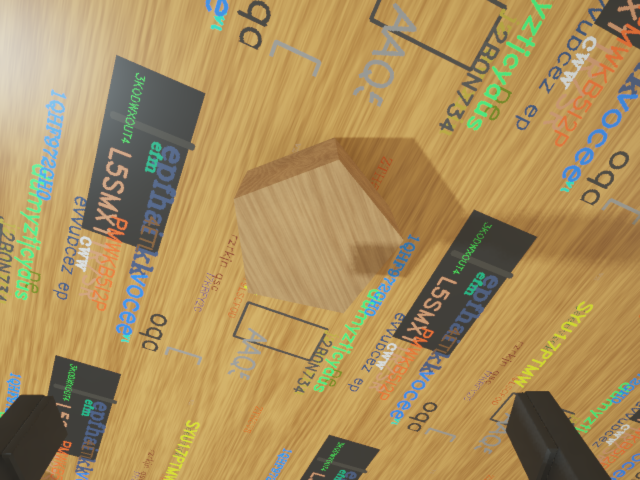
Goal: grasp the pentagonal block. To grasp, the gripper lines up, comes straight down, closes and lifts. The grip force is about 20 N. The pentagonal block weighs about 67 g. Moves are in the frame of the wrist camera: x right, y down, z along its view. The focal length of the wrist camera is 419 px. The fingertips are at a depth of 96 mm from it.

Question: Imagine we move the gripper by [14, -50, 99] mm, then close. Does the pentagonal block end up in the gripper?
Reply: Yes

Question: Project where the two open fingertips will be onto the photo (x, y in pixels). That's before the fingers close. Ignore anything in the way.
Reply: [224, 217] and [444, 216]

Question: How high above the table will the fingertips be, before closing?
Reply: 7 mm

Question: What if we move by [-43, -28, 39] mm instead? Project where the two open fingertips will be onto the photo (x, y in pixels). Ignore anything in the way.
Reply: [3, 276] and [322, 275]

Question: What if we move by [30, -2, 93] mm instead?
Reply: [255, 324] and [482, 323]

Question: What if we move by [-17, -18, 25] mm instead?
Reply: [55, 314] and [410, 312]

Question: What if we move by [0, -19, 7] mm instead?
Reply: [78, 325] and [497, 323]
